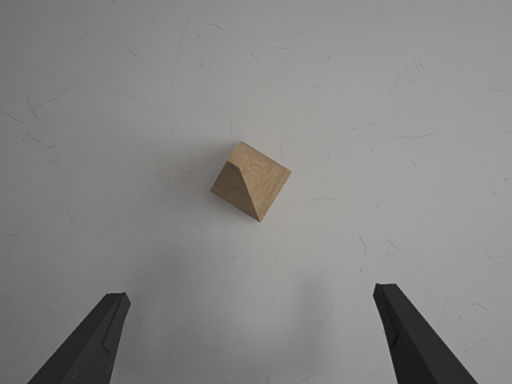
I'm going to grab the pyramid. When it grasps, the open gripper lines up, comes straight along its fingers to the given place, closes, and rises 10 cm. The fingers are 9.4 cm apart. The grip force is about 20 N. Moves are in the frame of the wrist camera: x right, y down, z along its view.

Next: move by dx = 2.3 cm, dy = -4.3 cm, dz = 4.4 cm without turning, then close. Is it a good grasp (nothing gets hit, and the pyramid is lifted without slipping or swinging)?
No

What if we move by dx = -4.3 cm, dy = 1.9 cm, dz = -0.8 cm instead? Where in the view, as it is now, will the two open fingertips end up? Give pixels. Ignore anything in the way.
[1, 356] and [260, 350]

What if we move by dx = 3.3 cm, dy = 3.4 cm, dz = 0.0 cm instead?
[214, 383] and [462, 378]

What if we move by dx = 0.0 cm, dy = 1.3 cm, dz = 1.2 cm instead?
[140, 319] and [363, 312]

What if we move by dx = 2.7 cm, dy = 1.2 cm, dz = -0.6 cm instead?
[196, 336] and [456, 328]
